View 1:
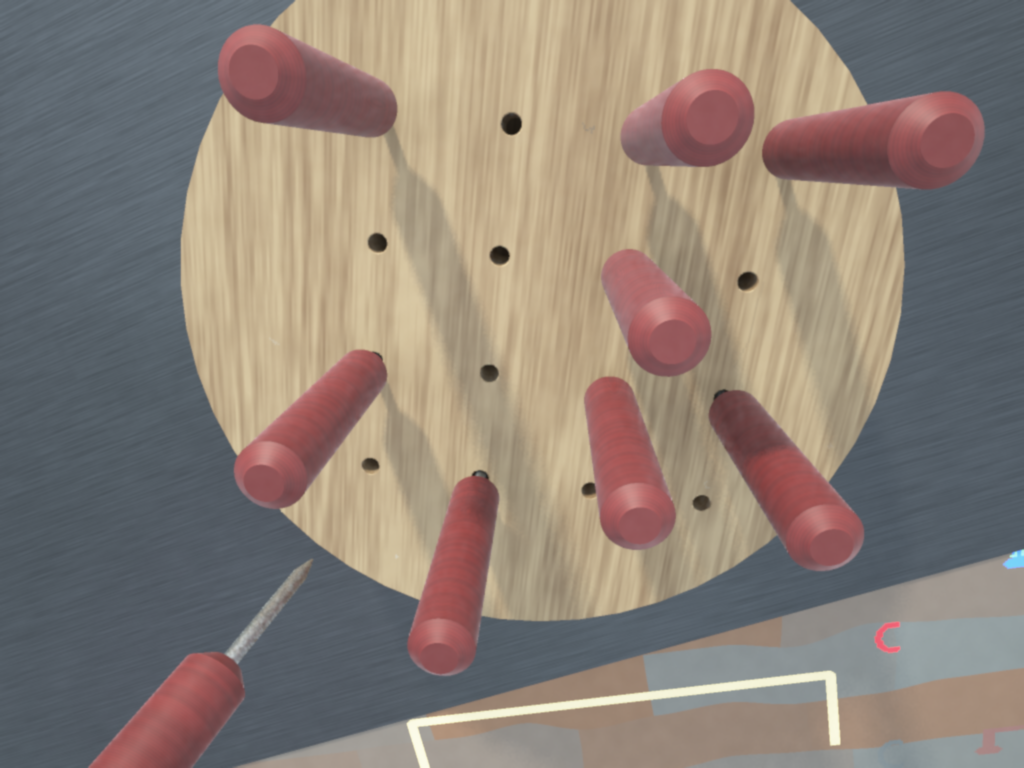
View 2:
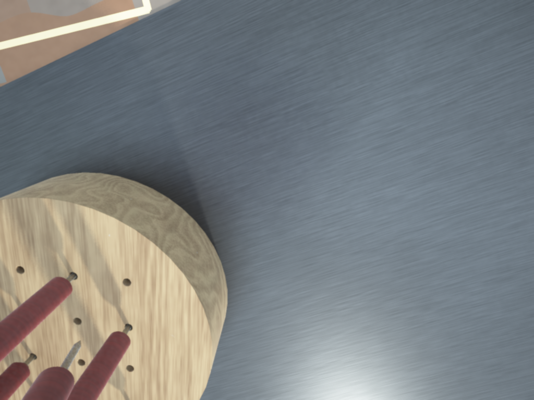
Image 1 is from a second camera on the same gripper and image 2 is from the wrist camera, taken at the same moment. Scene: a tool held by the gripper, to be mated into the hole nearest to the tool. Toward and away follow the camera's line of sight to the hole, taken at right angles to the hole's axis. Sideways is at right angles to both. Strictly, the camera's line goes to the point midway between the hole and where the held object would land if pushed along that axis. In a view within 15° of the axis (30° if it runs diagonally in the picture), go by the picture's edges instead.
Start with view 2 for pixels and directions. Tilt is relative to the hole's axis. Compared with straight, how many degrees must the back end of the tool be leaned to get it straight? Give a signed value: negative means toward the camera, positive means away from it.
+20°

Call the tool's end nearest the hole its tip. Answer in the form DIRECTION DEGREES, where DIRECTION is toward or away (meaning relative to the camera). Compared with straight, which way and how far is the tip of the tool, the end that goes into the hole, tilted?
away 20

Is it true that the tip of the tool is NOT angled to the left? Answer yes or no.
no

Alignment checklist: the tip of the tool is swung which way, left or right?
left

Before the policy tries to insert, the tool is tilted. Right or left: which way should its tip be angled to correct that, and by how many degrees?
Right, 5 degrees
